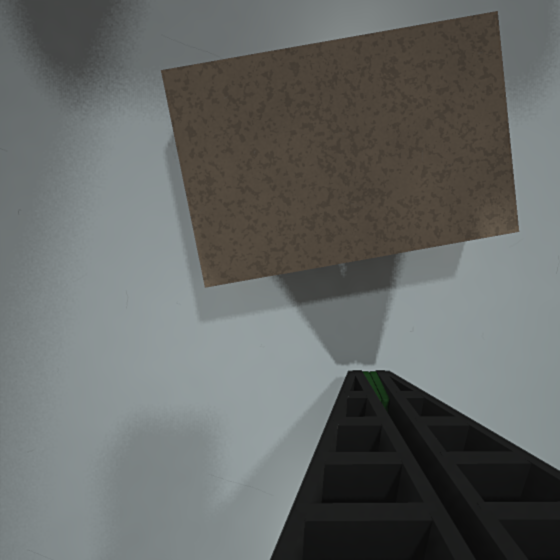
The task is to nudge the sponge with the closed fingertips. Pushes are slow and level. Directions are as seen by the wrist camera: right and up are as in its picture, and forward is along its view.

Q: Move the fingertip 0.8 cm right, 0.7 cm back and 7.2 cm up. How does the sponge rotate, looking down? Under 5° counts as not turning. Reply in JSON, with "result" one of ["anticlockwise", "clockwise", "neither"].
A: {"result": "anticlockwise"}

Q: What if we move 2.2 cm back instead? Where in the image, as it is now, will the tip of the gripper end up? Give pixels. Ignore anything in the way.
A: [387, 410]

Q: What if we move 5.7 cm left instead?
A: [202, 385]
